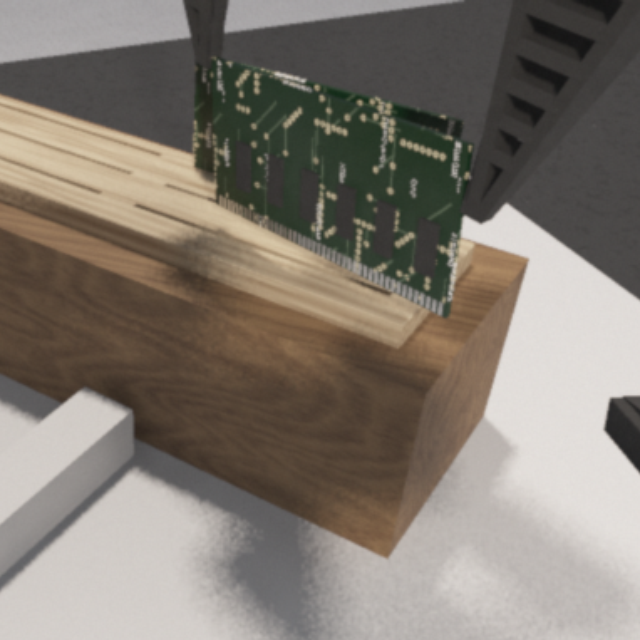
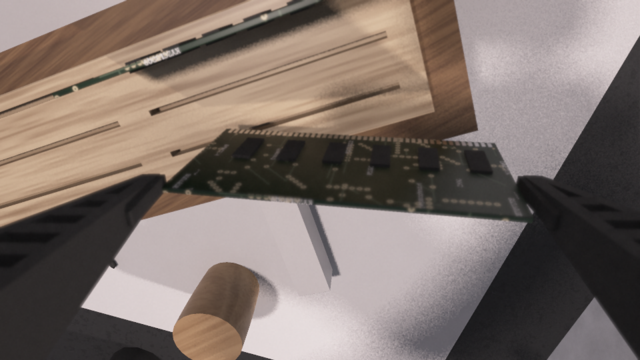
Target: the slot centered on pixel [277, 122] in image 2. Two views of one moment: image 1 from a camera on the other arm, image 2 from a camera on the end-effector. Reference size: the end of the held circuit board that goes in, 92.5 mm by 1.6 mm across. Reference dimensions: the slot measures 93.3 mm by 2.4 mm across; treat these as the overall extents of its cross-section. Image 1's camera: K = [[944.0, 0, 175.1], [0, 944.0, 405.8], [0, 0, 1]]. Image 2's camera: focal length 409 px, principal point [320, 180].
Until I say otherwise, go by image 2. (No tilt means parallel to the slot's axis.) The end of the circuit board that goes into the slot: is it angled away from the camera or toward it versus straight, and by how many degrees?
Toward the camera, 2.4°
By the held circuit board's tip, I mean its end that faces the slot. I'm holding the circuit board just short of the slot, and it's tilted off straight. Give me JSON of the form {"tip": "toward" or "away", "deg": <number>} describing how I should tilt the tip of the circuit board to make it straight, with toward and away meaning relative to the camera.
{"tip": "away", "deg": 2.4}
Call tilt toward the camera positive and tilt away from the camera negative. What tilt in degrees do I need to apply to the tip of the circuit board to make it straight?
-2.4°
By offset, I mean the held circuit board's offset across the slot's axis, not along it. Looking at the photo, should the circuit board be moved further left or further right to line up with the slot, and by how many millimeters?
Further left, 27.6 mm
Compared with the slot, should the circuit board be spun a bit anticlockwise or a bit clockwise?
anticlockwise
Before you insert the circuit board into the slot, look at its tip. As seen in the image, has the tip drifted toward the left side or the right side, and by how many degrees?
The right side, 4.1 degrees
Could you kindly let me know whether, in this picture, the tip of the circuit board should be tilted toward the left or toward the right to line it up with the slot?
The tip should be tilted toward the left.
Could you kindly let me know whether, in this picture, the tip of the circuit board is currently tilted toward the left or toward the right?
The tip is tilted toward the right.
